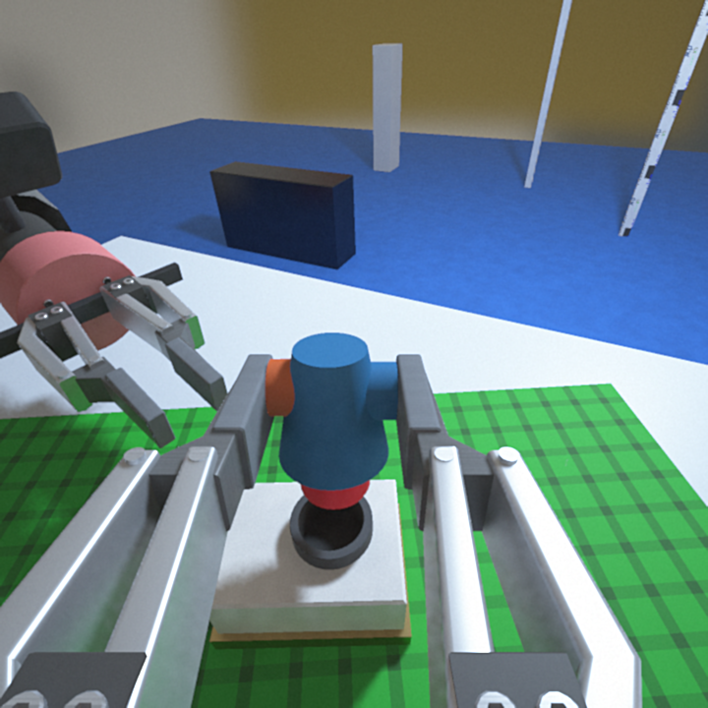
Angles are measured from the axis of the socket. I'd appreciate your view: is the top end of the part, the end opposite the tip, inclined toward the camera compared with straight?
No
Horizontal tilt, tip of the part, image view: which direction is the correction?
Right
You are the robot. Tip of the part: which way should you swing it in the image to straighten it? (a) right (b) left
a
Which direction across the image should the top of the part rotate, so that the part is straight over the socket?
Left
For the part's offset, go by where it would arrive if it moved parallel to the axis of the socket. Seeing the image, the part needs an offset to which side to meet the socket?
The left
